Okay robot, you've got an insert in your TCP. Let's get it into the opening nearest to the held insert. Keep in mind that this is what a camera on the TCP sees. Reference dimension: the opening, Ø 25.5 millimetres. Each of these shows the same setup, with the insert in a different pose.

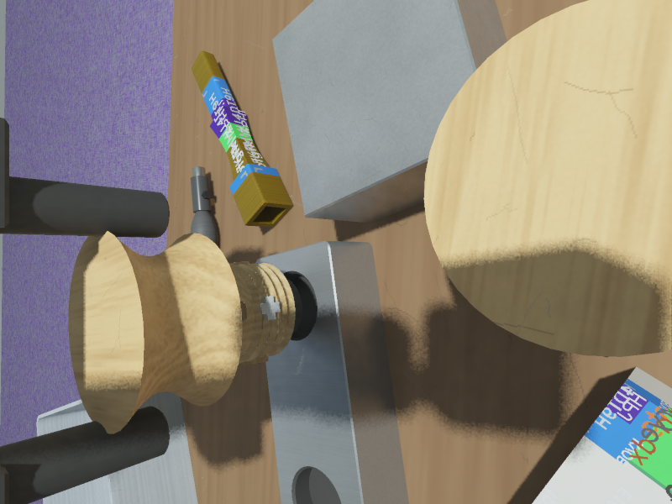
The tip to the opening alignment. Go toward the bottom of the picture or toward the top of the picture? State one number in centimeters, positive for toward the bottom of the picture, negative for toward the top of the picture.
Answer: 0.00
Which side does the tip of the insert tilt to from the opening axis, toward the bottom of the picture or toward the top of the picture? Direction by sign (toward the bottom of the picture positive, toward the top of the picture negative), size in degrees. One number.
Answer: 0
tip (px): (281, 307)
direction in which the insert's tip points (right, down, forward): [0.67, 0.00, 0.74]

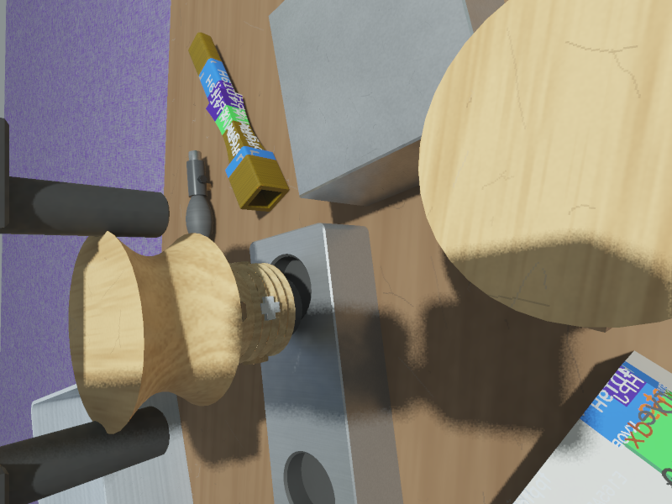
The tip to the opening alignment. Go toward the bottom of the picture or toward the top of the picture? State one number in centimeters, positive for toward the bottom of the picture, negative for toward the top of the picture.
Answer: -0.67
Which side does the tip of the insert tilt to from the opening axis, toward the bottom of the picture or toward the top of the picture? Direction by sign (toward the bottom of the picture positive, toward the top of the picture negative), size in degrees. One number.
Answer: 0
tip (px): (281, 307)
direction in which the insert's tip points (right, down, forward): [0.67, 0.00, 0.74]

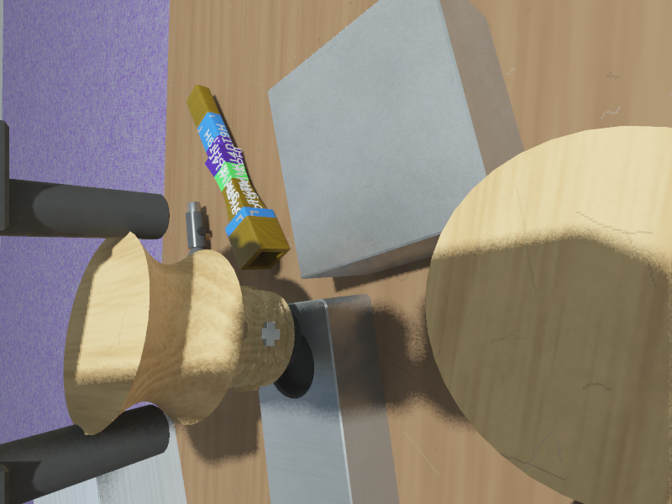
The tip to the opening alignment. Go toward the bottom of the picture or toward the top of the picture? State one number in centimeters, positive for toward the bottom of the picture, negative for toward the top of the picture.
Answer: 0.91
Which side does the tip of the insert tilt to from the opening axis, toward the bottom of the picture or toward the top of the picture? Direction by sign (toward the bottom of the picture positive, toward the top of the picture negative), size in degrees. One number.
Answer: 11
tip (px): (280, 339)
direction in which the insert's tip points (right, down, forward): [0.66, 0.20, 0.72]

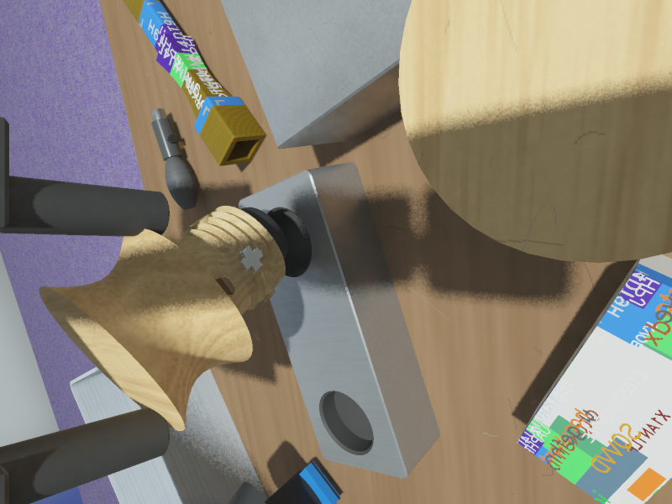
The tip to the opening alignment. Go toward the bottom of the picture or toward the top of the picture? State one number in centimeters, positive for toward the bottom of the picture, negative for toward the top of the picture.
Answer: 0.58
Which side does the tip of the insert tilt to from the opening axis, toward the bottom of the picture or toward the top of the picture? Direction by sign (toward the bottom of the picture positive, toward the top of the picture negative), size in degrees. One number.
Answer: -20
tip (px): (262, 233)
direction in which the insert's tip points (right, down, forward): [0.55, -0.58, 0.60]
